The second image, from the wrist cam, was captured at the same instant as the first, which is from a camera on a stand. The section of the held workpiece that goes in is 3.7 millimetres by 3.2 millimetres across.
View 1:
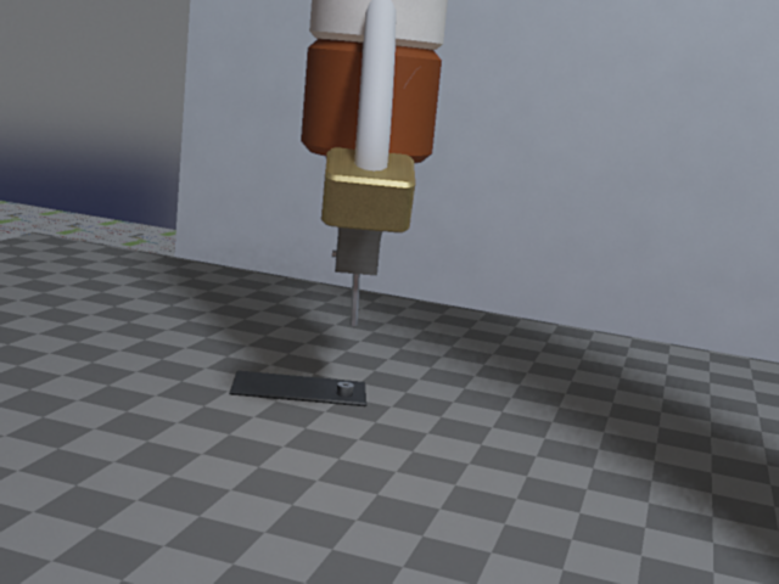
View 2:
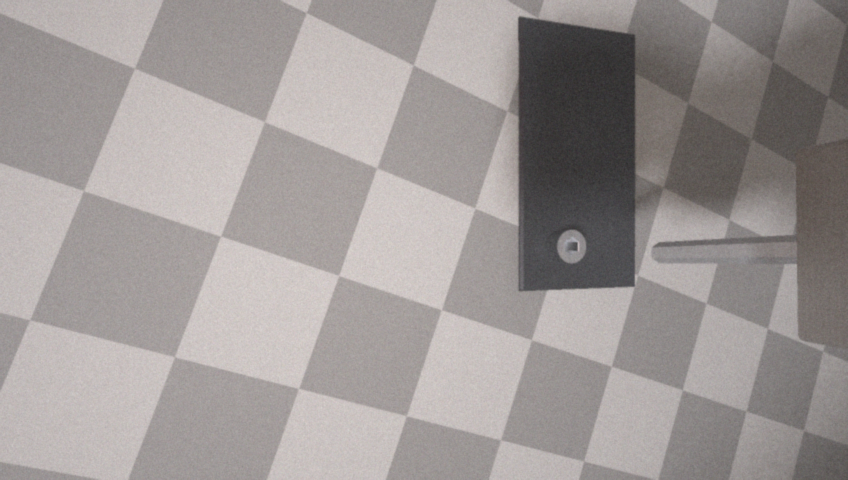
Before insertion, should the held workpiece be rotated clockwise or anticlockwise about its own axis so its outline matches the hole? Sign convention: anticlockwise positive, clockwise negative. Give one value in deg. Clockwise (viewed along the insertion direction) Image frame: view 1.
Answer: 0
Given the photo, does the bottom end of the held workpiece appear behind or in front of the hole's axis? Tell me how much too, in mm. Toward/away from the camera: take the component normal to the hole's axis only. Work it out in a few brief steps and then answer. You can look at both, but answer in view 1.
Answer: View 1: tip at [353, 325], hole at [345, 384]
View 2: tip at [658, 252], hole at [571, 246]
Let g be the gap along the axis, d the offset away from view 1's camera, and s the offset to the right in view 1
s ≈ 0.9 mm
In view 1 it looks 29.9 mm out along the axis: 0.95 g + 0.31 d = 29.9
In view 2 it looks 14.1 mm out along the axis: 0.59 g + 0.81 d - 0.01 s = 14.1
Solving: g = 33.8 mm, d = -7.2 mm
Final answer: 7.2 mm in front
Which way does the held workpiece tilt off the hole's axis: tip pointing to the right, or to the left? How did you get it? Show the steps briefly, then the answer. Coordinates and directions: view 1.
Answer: Tip at [353, 325]
20 mm back along its center line: [355, 286]
If it were straight, that would be at [357, 286]
The difference has a component of 1.8 px to the left
At about 2.01 px/mm, that's 1.8 / 2.01 = 0.9 mm
Its rear end leans asin(0.9 / 20) = 3° that way, so its tip points to the right
Final answer: right
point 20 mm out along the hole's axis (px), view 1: [349, 347]
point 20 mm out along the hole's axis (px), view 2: [632, 247]
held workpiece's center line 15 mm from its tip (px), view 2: [742, 250]
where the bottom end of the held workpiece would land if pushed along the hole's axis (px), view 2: [546, 249]
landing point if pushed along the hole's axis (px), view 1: [347, 389]
